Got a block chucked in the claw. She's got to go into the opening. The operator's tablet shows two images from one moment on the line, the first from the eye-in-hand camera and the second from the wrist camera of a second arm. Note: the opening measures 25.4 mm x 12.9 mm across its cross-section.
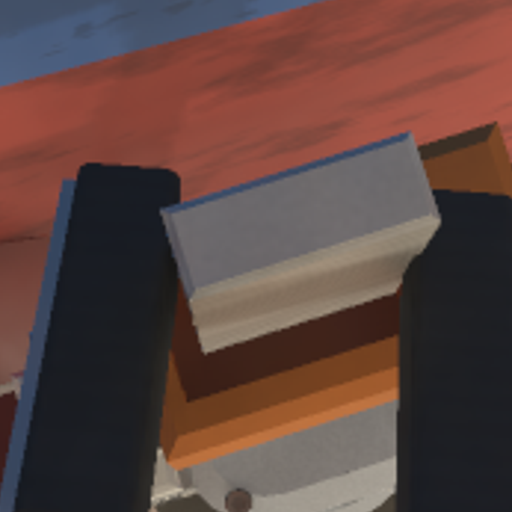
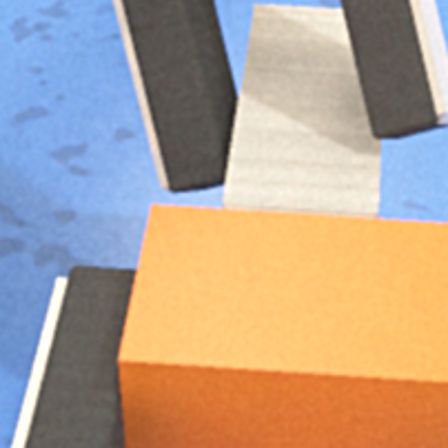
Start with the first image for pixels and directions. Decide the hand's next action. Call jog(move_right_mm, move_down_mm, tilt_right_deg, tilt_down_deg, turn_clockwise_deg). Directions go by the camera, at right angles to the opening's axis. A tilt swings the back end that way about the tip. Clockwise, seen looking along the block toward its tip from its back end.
jog(-0.2, 0.7, 0, -1, 0)

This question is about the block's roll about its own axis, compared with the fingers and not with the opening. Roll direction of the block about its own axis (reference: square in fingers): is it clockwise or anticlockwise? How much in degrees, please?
Anticlockwise, 22°

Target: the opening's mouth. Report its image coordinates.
(284, 306)

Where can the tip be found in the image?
(288, 289)

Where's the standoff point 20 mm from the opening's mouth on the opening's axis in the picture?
(287, 281)

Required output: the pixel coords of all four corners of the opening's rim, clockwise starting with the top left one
(148, 284), (381, 210), (420, 327), (186, 403)

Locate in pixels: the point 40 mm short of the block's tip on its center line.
(298, 229)

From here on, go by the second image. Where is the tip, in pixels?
(299, 233)

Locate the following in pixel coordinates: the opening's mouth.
(291, 275)

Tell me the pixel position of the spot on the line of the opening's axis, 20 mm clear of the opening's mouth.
(301, 175)

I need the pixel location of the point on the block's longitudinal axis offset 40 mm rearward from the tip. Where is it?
(316, 56)

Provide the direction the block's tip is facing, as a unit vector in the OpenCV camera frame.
[-0.06, 0.72, -0.69]

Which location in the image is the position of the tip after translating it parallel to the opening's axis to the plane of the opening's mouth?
(294, 279)

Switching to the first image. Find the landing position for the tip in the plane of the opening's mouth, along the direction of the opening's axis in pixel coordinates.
(286, 299)
